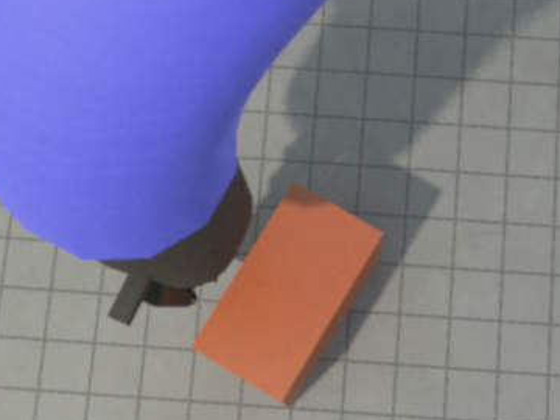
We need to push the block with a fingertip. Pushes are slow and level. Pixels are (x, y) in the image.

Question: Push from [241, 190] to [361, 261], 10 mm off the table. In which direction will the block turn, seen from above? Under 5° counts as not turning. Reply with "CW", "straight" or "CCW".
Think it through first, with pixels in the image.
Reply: In the image, it goes mostly right.
The center of mass is at [292, 299]. Projected to the push's height, it's at [294, 304].
The push's line passes above the center of mass.
Pushing right, above the center of mass, turns it clockwise.
Answer: CW
